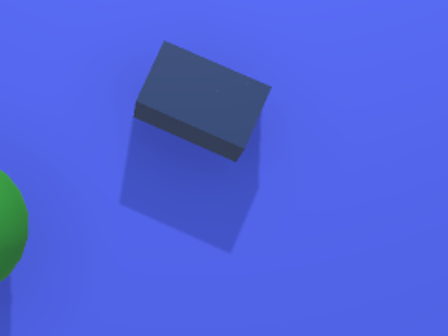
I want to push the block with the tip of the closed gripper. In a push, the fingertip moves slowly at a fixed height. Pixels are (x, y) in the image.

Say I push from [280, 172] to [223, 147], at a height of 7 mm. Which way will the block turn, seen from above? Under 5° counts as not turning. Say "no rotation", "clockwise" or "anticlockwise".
clockwise
